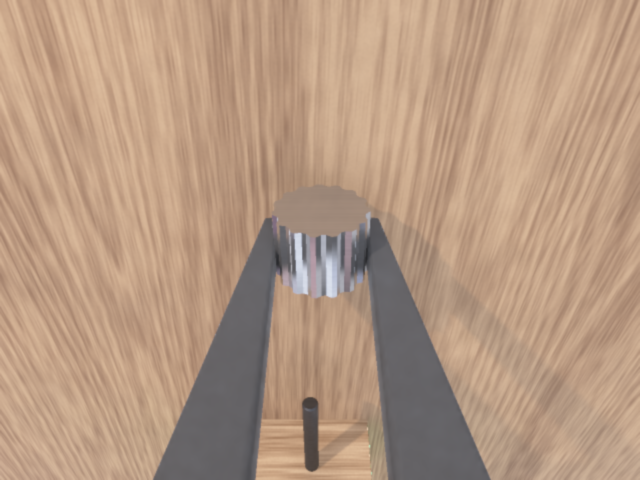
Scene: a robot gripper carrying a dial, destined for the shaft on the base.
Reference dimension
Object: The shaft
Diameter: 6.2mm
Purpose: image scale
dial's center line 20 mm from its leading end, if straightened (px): (321, 213)

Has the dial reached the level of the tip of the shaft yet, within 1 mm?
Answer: no

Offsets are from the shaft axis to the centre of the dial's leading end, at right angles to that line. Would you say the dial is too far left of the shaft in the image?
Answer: No

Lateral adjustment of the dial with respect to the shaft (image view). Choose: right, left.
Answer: Left

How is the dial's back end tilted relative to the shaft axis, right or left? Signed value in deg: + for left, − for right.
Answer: 0

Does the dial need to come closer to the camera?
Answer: Yes.

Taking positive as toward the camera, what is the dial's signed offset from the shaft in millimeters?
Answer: -0.9 mm

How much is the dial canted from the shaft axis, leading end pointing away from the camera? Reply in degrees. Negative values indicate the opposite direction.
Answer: -4

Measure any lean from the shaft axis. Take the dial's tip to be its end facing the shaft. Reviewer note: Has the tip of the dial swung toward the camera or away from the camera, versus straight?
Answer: The tip has swung 4° toward the camera.
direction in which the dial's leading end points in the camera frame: [0.01, 0.81, 0.59]
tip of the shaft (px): (310, 403)
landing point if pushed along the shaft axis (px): (321, 400)
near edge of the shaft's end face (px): (310, 409)
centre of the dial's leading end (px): (321, 267)
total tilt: 4°
